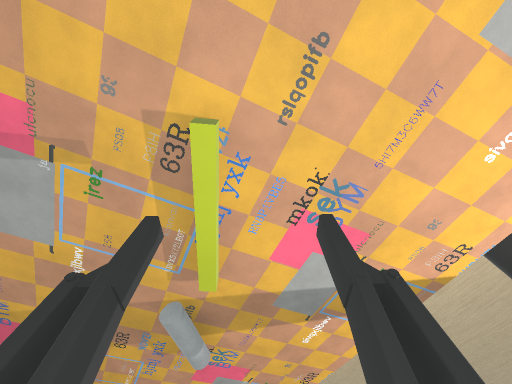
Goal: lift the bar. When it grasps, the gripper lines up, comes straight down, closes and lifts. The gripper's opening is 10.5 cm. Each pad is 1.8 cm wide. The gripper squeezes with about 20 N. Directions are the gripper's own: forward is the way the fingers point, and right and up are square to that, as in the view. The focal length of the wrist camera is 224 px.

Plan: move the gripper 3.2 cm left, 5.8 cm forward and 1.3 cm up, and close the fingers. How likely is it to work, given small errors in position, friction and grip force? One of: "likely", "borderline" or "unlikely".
unlikely

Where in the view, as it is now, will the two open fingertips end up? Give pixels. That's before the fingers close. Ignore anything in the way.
[144, 172] and [266, 171]

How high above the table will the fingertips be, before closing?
2.9 cm

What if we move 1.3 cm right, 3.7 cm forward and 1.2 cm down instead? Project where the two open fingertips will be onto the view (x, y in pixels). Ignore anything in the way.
[195, 210] and [320, 209]

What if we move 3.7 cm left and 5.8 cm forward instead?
[143, 186] and [260, 185]

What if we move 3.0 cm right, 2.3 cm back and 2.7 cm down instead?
[204, 282] and [368, 280]

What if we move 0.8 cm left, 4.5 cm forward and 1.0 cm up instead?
[168, 182] and [296, 181]
